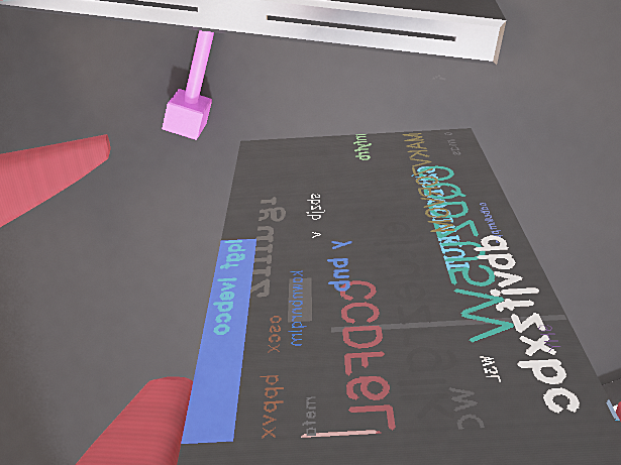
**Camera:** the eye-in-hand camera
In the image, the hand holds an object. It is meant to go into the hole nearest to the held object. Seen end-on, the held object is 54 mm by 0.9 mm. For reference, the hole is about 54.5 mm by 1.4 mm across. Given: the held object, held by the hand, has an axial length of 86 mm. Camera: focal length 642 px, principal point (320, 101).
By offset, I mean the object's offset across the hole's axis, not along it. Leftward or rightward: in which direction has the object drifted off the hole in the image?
Rightward
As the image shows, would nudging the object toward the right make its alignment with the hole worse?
Yes
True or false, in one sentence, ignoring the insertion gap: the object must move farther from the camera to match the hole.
False, it must not move farther from the camera.
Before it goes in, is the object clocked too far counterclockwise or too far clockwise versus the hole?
counterclockwise
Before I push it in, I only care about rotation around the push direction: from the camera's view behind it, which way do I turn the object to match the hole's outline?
Clockwise
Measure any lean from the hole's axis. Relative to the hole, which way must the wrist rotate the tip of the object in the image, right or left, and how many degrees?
Right, 7 degrees
